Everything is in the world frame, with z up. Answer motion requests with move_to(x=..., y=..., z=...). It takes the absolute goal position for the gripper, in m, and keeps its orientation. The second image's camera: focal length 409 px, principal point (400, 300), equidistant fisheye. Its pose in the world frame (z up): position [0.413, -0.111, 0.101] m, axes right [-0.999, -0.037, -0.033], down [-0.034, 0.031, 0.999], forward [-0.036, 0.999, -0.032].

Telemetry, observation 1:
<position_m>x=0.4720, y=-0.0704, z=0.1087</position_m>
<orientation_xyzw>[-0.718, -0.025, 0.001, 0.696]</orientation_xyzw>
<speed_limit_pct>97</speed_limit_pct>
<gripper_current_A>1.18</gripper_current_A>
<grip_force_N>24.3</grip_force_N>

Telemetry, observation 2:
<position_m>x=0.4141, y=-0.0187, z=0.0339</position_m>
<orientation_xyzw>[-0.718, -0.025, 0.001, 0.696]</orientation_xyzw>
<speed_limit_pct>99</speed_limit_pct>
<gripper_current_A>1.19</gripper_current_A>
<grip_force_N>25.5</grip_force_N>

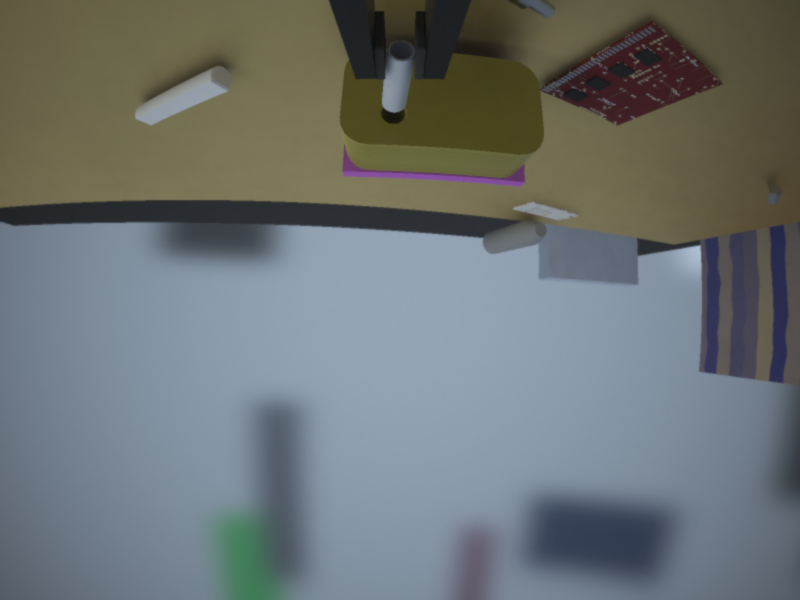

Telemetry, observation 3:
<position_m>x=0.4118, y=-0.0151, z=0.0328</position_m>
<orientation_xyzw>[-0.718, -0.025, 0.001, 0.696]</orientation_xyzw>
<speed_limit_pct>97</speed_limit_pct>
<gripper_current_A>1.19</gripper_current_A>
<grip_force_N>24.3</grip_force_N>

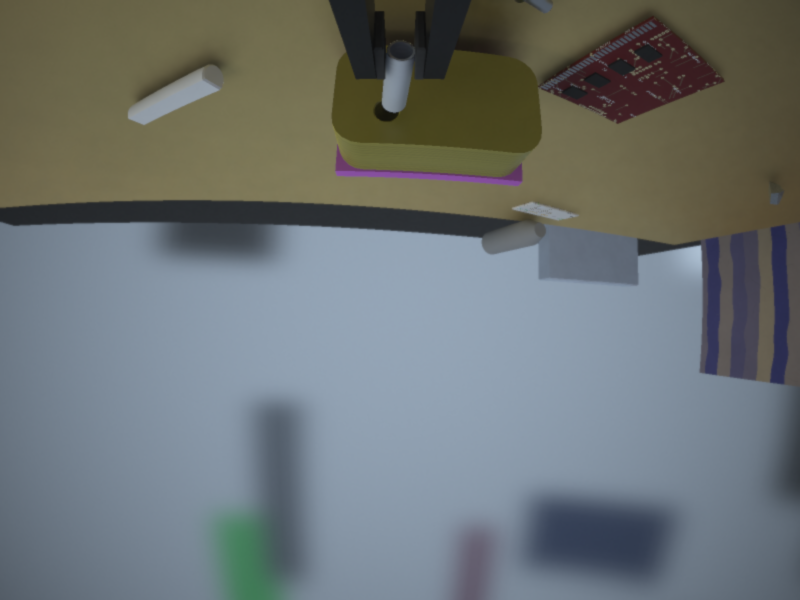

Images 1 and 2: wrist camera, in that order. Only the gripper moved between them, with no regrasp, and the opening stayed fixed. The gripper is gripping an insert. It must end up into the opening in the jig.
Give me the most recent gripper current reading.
1.19 A
